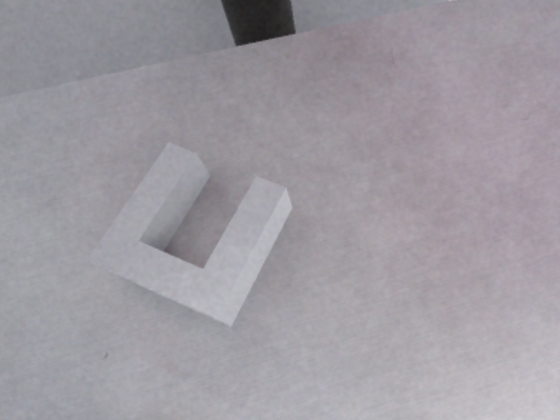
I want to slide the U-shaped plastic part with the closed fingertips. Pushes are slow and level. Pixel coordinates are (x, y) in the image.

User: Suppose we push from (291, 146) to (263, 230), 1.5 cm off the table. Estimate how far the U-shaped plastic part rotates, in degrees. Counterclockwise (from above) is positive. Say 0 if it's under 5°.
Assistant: -19
